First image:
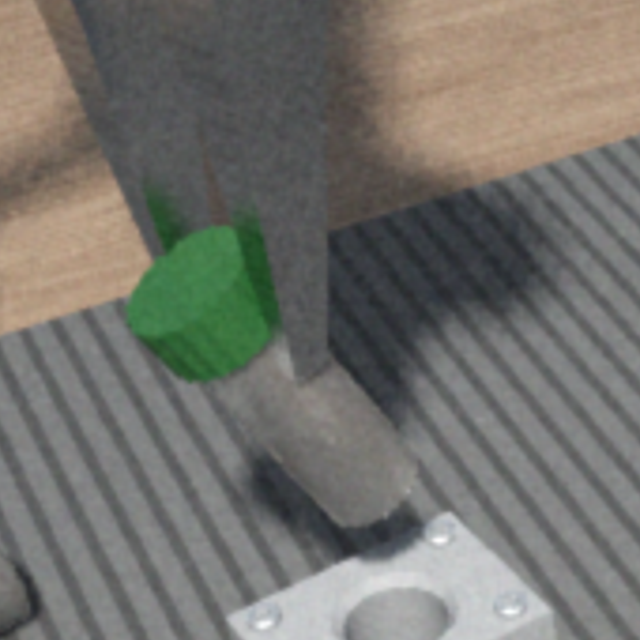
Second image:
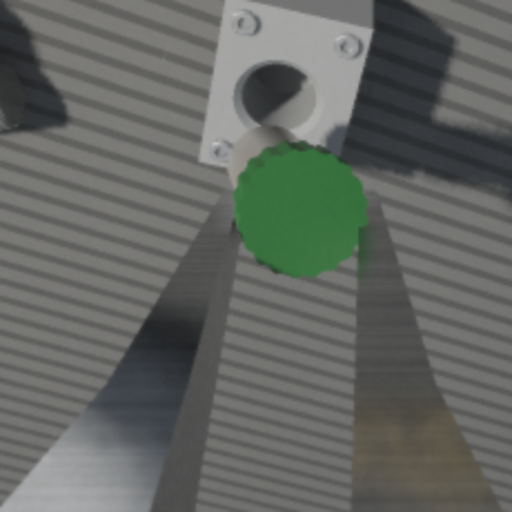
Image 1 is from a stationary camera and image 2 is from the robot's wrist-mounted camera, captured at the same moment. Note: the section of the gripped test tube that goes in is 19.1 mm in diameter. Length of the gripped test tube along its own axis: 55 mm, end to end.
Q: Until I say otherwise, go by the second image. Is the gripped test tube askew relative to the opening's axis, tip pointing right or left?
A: left
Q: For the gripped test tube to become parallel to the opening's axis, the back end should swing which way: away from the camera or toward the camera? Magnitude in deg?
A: away, 24 degrees
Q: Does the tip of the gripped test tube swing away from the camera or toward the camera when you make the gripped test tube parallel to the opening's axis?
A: toward
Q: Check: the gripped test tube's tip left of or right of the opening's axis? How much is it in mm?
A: right, 0.4 mm
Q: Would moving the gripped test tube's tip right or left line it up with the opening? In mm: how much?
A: left, 0.4 mm
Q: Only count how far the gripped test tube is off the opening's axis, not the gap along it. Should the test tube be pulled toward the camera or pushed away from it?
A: pulled
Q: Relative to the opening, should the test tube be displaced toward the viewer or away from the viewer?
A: Toward the viewer
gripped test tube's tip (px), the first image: (376, 487)
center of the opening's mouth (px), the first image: (394, 614)
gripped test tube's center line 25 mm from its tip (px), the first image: (295, 398)
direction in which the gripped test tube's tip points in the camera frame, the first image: [0.45, 0.57, 0.69]
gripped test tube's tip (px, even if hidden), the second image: (268, 164)
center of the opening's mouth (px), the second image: (278, 101)
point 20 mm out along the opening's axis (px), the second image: (271, 139)
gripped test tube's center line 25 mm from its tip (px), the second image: (282, 184)
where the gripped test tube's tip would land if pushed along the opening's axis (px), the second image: (278, 107)
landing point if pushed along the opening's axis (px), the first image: (401, 608)
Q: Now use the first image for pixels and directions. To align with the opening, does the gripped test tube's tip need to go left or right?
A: left
